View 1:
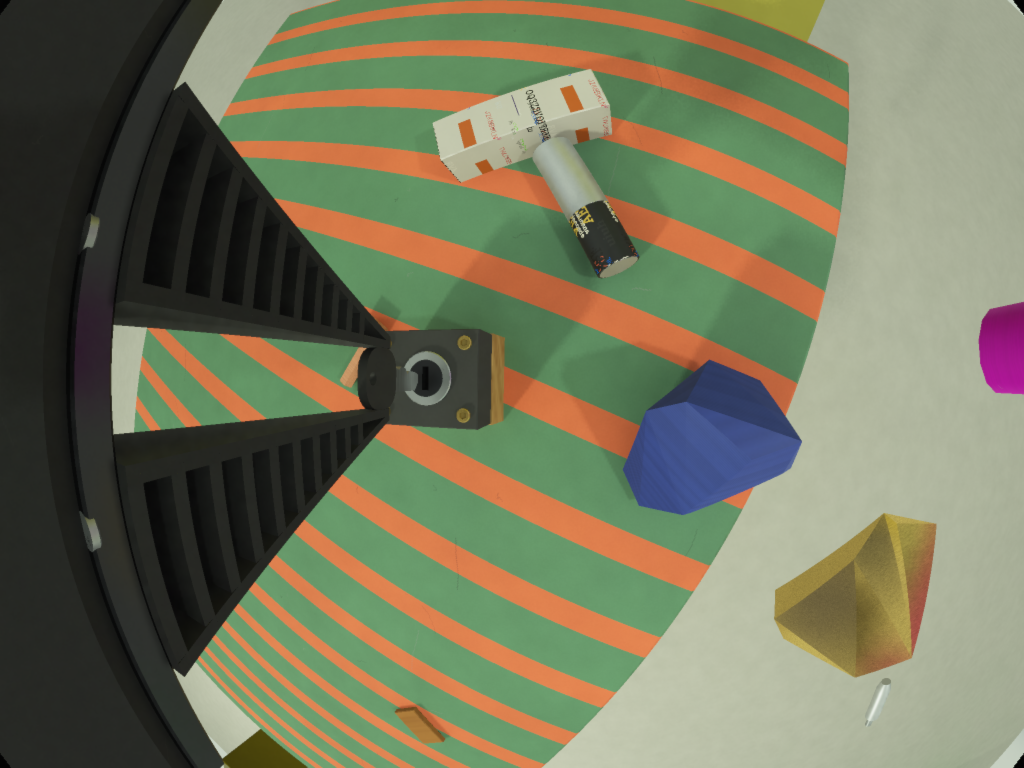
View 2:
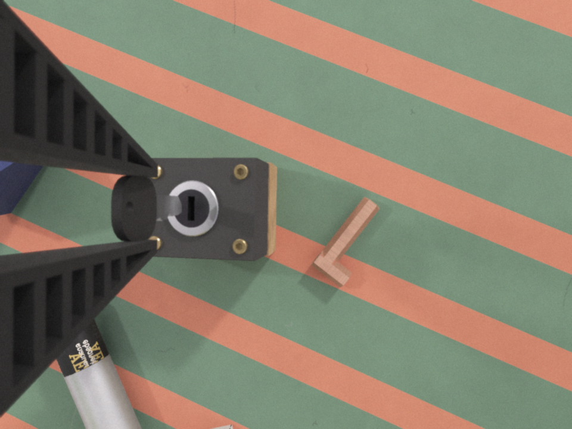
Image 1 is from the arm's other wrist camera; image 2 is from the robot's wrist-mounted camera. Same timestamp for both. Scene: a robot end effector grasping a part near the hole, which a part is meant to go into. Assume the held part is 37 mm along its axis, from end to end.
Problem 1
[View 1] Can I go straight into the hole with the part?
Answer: Yes. It's lined up and straight, so guide it straight in.
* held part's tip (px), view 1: (415, 378)
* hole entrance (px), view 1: (425, 378)
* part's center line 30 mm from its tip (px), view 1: (374, 378)
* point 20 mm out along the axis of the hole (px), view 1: (403, 378)
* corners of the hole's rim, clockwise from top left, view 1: (422, 366), (428, 366), (428, 390), (422, 390)
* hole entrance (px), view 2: (191, 208)
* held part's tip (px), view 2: (178, 208)
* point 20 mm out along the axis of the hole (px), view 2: (166, 208)
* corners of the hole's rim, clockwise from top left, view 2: (188, 196), (194, 196), (194, 220), (187, 220)
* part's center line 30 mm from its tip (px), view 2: (132, 208)
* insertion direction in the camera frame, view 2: [0.18, -0.02, 0.98]
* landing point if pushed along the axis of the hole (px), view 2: (190, 208)
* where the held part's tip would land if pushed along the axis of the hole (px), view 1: (426, 378)
